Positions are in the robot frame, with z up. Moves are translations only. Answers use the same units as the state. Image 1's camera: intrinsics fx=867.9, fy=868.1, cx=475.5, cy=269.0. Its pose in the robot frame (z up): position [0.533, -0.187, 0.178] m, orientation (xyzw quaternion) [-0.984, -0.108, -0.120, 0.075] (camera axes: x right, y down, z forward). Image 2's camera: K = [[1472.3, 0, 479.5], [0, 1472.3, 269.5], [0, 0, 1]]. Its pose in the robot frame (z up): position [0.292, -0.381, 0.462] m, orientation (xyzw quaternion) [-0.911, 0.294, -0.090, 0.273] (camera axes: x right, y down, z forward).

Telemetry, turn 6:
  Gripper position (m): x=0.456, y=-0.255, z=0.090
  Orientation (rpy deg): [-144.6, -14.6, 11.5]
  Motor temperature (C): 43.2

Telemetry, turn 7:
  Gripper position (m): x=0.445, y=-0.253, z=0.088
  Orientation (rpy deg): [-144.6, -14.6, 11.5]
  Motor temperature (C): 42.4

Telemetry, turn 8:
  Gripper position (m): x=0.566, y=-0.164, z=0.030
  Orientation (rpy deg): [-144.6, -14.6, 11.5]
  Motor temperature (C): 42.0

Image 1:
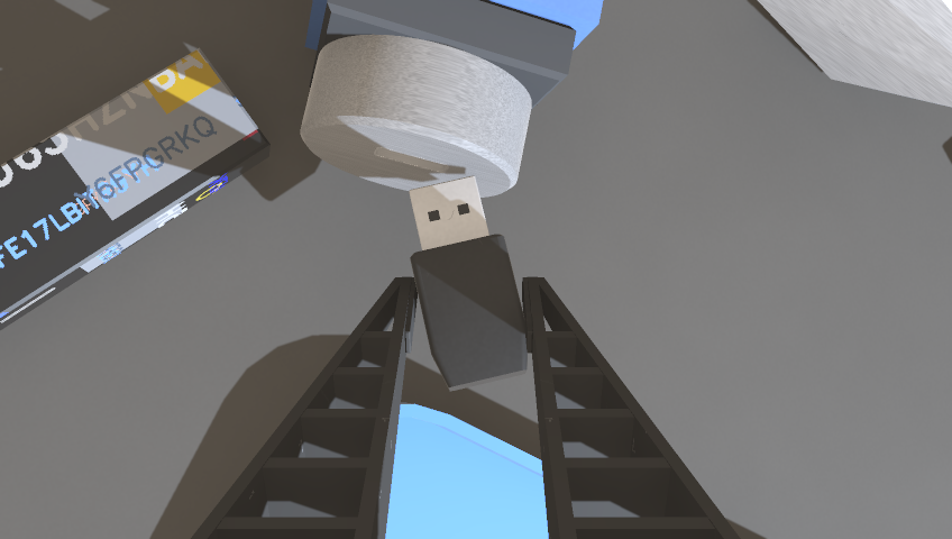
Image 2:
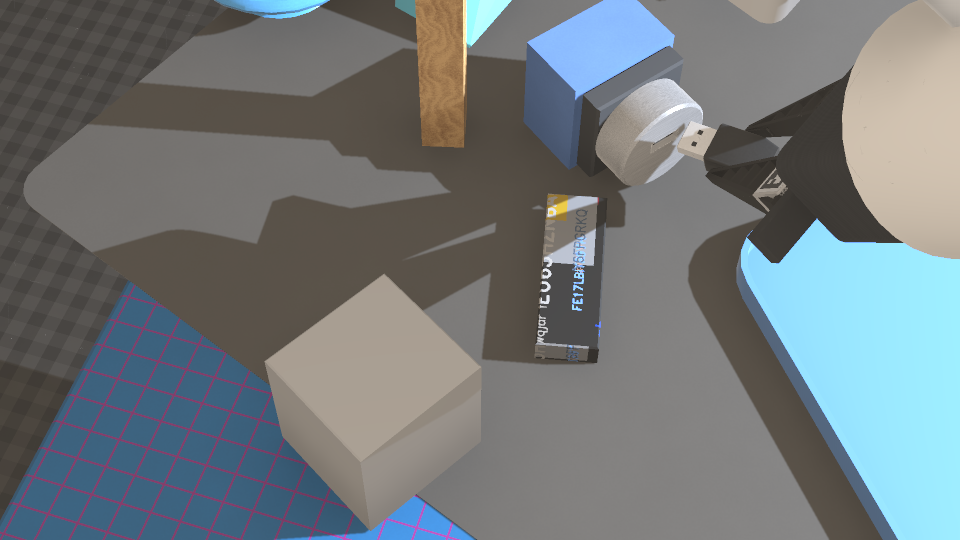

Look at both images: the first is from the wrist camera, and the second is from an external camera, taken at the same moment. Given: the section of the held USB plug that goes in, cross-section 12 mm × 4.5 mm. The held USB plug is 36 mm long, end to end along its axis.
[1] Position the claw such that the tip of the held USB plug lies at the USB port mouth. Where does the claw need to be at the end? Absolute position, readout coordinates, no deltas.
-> x=0.560, y=-0.160, z=0.028
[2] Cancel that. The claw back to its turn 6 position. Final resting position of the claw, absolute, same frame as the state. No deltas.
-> x=0.456, y=-0.255, z=0.090
